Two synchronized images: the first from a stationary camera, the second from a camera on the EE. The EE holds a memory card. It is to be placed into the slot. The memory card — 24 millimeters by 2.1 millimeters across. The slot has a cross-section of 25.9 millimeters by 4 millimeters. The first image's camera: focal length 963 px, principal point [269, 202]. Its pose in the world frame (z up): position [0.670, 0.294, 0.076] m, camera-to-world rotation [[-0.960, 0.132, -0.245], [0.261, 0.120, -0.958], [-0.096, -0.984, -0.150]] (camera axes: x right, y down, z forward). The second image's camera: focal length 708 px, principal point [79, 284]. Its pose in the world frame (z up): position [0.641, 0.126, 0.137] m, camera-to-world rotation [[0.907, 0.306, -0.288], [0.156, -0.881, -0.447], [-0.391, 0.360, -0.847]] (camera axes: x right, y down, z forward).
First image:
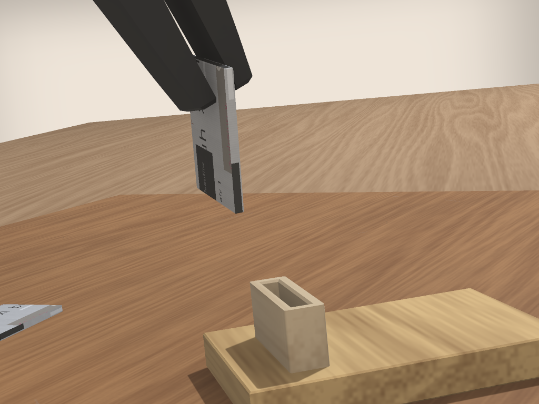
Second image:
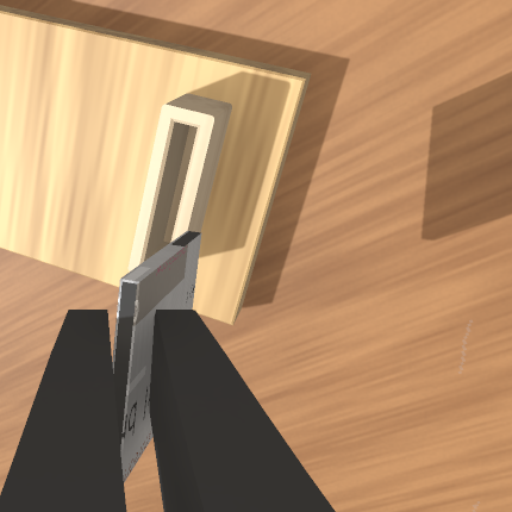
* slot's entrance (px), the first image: [284, 292]
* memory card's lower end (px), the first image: [219, 199]
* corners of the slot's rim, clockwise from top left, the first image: [261, 282], [277, 279], [310, 303], [292, 306]
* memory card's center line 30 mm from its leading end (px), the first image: [208, 70]
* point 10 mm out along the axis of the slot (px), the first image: [280, 249]
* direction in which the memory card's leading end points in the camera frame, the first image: [0.06, 0.95, 0.30]
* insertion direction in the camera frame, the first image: [0.10, 0.98, 0.15]
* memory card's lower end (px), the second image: [185, 311]
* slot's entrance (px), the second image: [168, 198]
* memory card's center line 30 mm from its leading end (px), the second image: [124, 383]
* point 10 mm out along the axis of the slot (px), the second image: [150, 215]
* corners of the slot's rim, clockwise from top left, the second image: [173, 122], [196, 128], [163, 269], [142, 262]
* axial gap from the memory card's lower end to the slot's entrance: 2.18 cm
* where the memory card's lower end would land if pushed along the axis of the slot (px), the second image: [218, 262]
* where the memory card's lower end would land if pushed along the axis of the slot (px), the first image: [229, 292]
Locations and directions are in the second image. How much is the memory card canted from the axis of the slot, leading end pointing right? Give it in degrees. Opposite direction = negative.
-2
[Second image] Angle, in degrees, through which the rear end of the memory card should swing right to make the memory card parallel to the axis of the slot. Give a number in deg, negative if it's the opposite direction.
-2
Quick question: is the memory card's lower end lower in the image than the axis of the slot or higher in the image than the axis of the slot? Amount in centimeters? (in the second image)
lower, 1.02 cm
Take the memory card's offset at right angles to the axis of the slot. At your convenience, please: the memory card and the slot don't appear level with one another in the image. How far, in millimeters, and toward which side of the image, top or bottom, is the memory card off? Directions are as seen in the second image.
Toward the bottom, 10.2 mm
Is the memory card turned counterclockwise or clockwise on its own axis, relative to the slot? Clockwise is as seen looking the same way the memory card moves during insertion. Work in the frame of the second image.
counterclockwise
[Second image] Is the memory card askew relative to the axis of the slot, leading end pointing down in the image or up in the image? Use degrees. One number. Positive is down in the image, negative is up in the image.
9
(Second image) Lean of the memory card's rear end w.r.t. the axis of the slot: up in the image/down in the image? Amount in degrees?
up, 9 degrees
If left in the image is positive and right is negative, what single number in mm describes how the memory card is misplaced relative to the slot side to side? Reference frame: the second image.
-9.5 mm
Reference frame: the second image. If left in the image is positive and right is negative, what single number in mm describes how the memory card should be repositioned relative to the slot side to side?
+9.5 mm
